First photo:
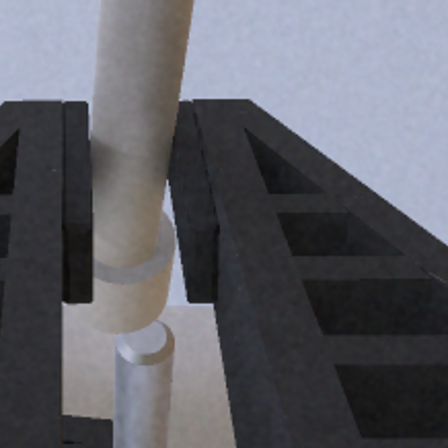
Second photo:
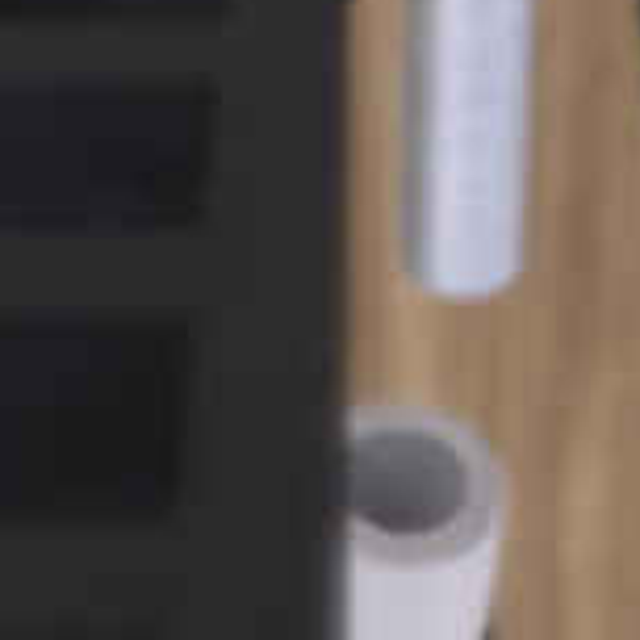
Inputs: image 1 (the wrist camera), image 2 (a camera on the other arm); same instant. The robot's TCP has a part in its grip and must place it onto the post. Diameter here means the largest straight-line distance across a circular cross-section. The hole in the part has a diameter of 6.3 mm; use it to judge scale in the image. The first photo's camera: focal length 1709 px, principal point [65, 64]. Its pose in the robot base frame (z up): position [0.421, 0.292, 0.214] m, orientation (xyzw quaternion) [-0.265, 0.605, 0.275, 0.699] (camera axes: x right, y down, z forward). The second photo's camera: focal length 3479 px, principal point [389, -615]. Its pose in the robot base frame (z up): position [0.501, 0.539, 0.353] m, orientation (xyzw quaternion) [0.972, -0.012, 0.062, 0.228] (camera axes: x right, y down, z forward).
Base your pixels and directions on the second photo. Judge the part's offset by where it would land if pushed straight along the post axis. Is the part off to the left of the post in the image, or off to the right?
It's off to the left.
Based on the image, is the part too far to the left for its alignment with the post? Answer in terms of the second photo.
Yes
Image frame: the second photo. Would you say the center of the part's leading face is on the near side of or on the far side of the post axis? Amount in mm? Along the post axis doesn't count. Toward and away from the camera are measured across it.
3 mm to the near side
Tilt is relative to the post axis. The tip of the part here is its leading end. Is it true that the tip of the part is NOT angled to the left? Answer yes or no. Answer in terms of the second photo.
yes
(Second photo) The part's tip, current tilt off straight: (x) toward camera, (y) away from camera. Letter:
x
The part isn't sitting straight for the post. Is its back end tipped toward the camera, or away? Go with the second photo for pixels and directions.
Away
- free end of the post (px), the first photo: [145, 336]
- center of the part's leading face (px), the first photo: [115, 289]
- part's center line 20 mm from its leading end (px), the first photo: [129, 159]
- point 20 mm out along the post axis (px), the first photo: [151, 204]
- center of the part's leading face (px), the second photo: [402, 480]
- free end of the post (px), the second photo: [459, 263]
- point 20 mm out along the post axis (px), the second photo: [450, 562]
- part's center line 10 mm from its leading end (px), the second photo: [383, 618]
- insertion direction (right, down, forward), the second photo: [0.01, -0.87, -0.50]
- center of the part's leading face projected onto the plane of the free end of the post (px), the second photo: [406, 312]
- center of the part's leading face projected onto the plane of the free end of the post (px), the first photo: [113, 357]
